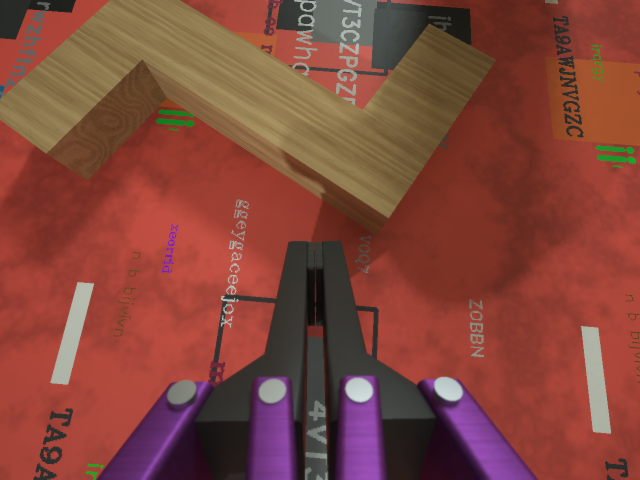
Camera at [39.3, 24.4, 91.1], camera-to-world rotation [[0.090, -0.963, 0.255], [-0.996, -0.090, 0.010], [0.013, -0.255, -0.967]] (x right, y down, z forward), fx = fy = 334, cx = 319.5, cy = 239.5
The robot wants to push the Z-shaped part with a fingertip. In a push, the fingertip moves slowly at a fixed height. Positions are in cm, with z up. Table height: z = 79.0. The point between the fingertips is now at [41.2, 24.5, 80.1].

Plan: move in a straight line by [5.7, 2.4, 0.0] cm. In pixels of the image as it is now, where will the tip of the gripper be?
[264, 115]

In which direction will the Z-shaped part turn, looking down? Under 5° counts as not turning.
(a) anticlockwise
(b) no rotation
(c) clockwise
a

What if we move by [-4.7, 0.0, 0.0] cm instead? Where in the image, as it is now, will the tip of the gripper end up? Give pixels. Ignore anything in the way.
[300, 426]

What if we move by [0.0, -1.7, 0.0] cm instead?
[366, 274]
